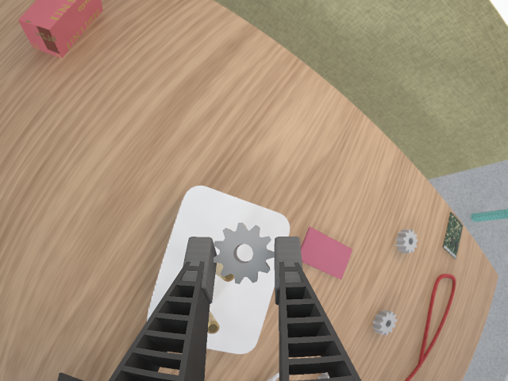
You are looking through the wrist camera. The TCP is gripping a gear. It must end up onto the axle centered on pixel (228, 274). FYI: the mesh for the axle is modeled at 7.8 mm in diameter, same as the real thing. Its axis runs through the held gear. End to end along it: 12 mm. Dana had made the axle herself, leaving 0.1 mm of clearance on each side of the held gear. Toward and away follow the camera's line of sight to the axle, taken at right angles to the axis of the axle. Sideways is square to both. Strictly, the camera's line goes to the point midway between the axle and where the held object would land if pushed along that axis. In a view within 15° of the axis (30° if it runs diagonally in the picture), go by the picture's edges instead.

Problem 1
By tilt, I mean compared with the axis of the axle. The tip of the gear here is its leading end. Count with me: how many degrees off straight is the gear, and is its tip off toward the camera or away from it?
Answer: 21 degrees, away from the camera.

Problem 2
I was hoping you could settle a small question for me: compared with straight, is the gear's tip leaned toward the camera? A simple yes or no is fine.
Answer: No

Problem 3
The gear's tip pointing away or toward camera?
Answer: away

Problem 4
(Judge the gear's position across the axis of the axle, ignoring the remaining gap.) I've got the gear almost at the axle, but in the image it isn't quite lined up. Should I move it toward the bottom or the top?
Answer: bottom
